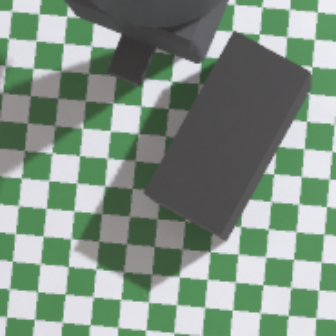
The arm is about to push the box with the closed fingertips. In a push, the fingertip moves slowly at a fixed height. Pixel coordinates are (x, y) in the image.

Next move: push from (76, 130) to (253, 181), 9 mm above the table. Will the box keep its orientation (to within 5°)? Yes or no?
No

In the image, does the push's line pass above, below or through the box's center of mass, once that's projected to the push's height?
Below it

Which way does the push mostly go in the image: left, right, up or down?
right
